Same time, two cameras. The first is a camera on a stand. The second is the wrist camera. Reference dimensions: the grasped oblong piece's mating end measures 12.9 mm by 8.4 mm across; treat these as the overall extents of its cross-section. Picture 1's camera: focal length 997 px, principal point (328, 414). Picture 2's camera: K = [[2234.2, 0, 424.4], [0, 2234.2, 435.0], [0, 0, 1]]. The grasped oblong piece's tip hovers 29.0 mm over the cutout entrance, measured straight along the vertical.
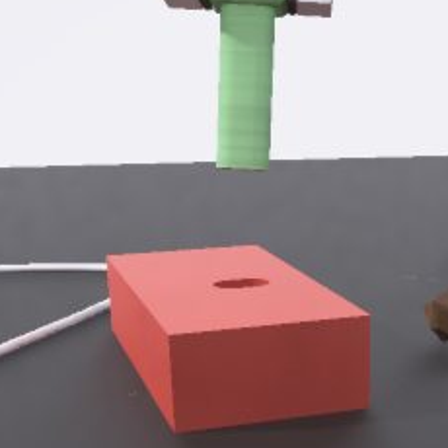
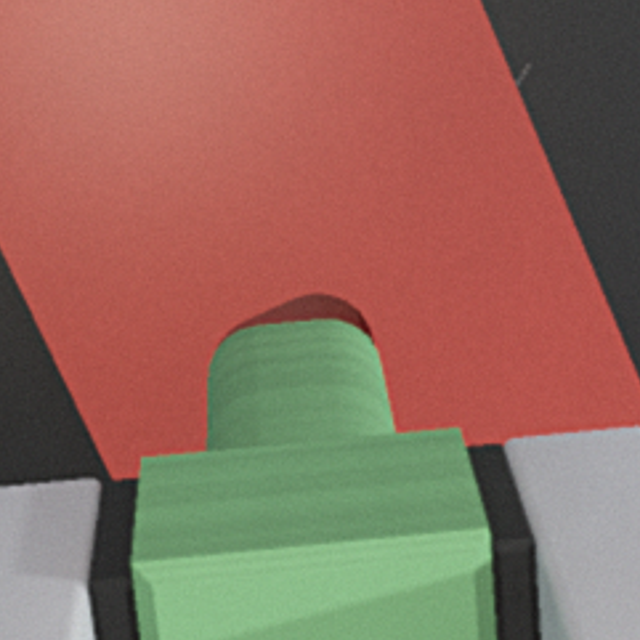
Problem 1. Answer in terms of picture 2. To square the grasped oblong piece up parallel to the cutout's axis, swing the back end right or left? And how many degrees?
3 degrees right
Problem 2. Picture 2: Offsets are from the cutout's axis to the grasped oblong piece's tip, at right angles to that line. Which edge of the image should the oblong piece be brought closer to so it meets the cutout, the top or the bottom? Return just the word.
bottom
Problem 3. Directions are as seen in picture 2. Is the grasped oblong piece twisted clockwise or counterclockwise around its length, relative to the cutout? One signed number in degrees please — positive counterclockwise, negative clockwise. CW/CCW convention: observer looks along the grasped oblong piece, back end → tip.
-19
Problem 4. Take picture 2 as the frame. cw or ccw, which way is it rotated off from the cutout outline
cw
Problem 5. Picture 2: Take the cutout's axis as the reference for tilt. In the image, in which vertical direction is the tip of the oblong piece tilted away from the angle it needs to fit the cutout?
Up
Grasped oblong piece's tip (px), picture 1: (242, 169)
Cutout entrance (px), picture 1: (241, 283)
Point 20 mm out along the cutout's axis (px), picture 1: (238, 204)
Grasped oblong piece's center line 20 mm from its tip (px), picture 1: (245, 83)
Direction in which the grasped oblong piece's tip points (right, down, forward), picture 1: [-0.05, 0.98, 0.19]
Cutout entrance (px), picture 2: (293, 362)
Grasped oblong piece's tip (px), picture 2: (294, 376)
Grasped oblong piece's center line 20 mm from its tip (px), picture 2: (304, 474)
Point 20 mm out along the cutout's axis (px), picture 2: (312, 402)
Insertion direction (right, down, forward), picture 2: [-0.13, -0.19, 0.97]
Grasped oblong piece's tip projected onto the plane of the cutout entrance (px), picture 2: (269, 321)
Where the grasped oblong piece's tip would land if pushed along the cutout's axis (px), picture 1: (247, 286)
